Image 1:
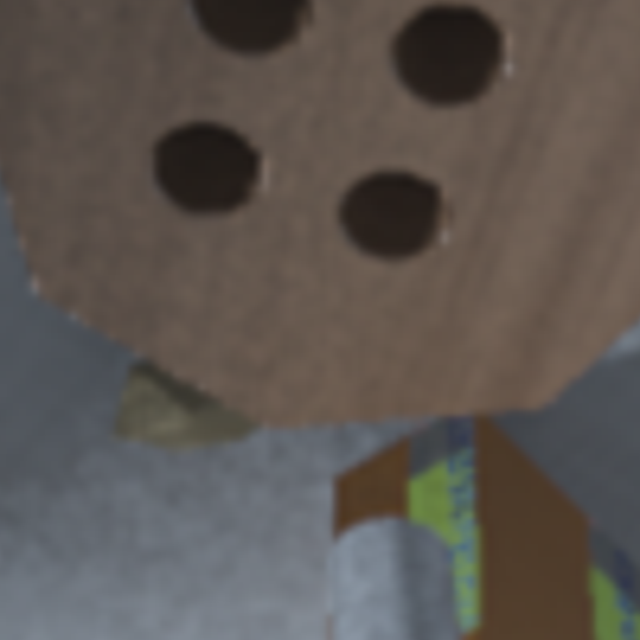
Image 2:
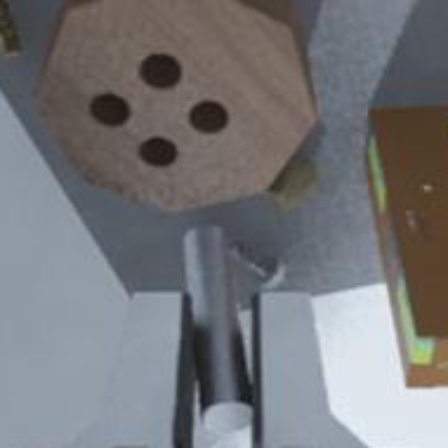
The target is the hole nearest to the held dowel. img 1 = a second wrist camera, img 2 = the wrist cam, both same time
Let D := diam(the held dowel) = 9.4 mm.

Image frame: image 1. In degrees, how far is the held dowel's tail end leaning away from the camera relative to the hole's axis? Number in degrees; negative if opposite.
3

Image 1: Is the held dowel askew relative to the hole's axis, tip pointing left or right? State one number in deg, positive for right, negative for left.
-5
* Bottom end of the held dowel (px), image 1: [389, 560]
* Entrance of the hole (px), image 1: [394, 217]
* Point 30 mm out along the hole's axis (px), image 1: [391, 450]
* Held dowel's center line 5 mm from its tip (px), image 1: [394, 611]
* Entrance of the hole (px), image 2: [208, 117]
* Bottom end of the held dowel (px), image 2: [206, 241]
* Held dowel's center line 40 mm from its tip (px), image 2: [225, 399]
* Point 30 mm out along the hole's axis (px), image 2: [207, 201]
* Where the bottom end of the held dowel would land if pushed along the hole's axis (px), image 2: [208, 118]
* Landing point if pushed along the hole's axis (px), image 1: [393, 217]

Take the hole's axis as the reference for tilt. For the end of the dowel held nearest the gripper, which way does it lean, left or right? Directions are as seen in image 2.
right

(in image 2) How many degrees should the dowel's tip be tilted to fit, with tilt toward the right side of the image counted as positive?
5°

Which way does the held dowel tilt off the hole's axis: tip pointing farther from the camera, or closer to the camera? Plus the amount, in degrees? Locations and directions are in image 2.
Farther, 2°

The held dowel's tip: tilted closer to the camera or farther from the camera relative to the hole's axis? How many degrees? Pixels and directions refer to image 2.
Farther, 2°
